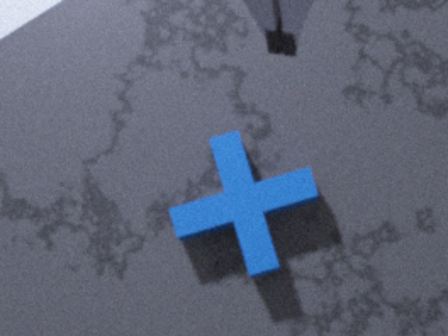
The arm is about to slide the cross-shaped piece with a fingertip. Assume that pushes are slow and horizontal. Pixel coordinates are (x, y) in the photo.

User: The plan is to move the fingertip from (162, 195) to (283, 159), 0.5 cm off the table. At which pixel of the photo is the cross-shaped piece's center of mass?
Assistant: (244, 204)

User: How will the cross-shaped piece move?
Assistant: It slides, and turns clockwise by about 50° (seen from above).
